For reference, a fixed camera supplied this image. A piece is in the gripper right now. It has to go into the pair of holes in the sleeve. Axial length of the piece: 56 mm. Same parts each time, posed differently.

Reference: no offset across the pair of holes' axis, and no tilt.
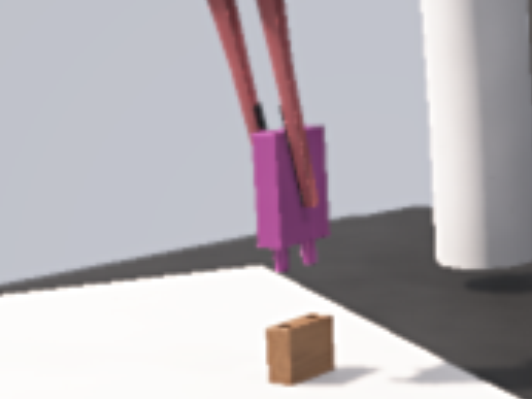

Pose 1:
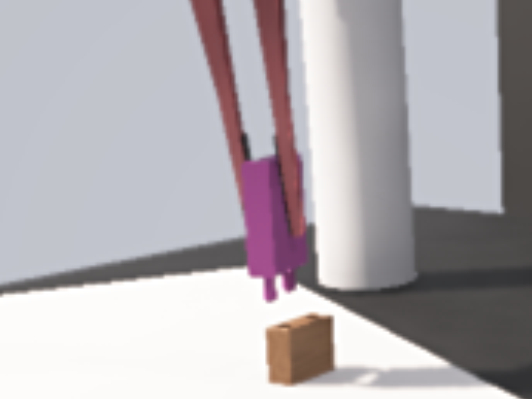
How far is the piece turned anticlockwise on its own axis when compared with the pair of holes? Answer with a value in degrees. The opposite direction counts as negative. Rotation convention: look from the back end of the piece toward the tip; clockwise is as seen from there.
14.0
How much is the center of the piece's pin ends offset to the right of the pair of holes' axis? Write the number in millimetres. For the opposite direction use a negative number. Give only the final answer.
-7.1
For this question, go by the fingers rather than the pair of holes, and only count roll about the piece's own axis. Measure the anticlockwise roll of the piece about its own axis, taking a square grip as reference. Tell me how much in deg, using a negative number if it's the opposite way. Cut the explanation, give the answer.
-2.7
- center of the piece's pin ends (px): x=280, y=296

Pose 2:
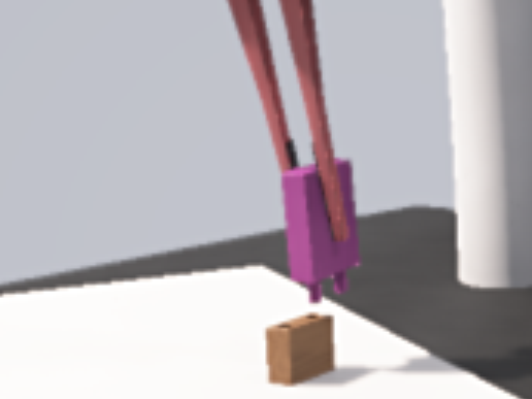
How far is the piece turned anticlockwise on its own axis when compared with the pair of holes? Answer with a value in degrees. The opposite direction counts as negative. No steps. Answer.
-0.5
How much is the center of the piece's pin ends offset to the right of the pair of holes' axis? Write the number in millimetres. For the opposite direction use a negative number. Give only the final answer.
12.6
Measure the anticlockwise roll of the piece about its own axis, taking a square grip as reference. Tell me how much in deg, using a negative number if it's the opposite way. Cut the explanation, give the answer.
0.0
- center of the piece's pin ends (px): x=328, y=297

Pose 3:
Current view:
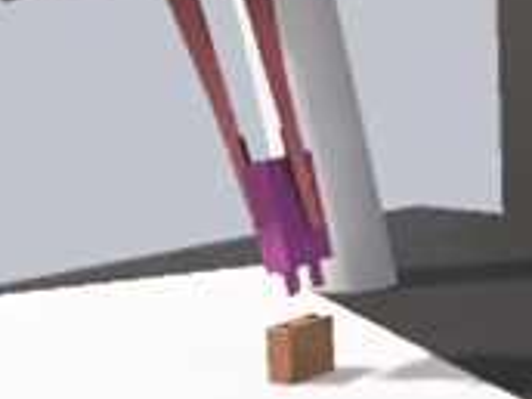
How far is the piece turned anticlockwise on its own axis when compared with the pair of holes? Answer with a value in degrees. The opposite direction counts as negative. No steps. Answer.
3.5
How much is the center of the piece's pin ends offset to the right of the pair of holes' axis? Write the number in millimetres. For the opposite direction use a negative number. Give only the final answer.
3.6
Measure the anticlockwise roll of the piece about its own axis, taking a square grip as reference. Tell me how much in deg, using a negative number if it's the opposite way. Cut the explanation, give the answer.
-20.0
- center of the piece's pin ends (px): x=306, y=291
